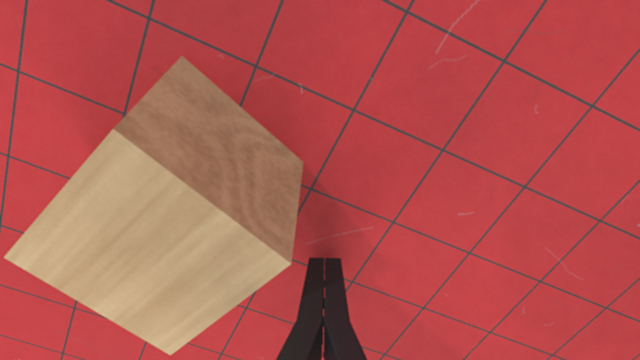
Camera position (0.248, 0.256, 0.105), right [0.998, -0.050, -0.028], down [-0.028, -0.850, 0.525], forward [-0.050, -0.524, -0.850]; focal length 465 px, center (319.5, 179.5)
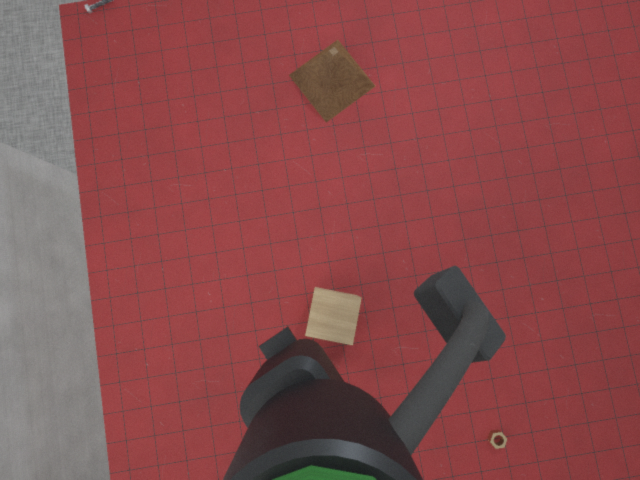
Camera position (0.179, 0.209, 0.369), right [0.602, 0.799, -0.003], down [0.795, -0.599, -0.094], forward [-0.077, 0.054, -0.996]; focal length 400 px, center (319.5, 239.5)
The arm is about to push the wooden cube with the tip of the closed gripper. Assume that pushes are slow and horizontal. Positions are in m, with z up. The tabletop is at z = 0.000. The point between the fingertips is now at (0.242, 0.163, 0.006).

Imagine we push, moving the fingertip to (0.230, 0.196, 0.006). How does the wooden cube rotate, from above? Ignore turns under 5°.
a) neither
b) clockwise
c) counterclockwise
c

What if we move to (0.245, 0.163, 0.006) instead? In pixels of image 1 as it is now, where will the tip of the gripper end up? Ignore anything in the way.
(337, 276)
